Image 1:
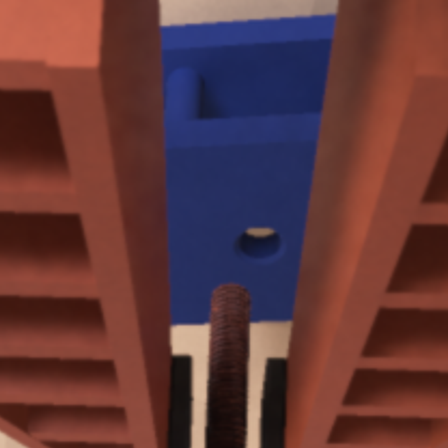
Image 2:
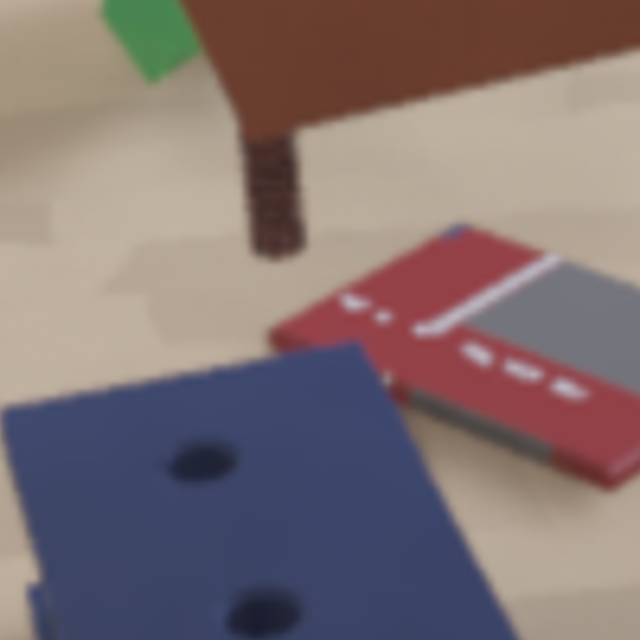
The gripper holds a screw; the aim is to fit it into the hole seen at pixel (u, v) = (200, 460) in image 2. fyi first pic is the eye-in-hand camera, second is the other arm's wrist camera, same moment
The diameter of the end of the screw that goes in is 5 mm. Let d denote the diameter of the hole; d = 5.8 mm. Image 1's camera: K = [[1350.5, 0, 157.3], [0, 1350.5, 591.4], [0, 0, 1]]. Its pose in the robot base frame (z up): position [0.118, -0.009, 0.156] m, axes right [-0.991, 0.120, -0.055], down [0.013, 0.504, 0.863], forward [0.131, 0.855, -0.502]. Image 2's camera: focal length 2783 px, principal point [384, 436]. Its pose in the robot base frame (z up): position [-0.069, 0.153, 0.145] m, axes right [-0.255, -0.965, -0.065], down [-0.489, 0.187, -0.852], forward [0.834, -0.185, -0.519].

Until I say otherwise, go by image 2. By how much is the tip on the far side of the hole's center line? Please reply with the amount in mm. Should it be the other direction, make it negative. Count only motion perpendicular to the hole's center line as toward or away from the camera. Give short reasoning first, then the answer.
Image 2: tip at [278, 248], hole at [200, 460]
Image 1: tip at [231, 296], hole at [259, 246]
Let g be the gap along the axis, d the offset away from image 2's camera, and s the offset to the right in image 2
s ≈ 8.2 mm
In image 2 it looks 16.4 mm out along the axis: 0.85 g + 0.52 d - 0.01 s = 16.4
In image 1 it looks -3.4 mm across the axis (right is positive): -1.0 d + 0.09 s = -3.4
Solving: g = 16.9 mm, d = 4.1 mm
So: +4.1
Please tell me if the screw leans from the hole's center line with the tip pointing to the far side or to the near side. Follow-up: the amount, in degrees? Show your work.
Tip at [278, 248]
10 mm back along its center line: [267, 137]
If it were straight, that would be at [267, 137]
The difference has a component of 0.0 px to the near side
At about 5.33 px/mm, that's 0.0 / 5.33 = 0.0 mm
Its back end leans asin(0.0 / 10) = 0° that way
So: 0°
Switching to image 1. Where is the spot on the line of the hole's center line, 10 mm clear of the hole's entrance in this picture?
[258, 302]
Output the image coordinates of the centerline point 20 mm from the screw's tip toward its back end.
[226, 426]
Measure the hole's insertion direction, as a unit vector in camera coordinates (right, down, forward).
[0.06, -0.86, 0.50]
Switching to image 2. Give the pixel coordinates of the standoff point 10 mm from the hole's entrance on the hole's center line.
[188, 356]
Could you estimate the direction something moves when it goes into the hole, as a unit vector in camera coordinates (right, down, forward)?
[0.07, 0.85, 0.52]
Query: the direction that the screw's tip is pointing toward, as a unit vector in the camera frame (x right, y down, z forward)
[0.07, 0.85, 0.52]
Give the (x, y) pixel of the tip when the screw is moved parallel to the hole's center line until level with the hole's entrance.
[295, 424]
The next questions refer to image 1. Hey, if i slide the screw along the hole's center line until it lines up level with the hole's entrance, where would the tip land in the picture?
[234, 198]
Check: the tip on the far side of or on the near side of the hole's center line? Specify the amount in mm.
near side, 8.5 mm
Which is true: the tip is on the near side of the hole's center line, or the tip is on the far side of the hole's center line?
near side
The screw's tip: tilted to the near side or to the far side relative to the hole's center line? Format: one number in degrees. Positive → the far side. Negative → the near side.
0
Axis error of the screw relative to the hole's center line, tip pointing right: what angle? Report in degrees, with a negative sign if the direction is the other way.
0
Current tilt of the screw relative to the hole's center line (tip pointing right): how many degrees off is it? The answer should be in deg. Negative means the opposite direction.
0
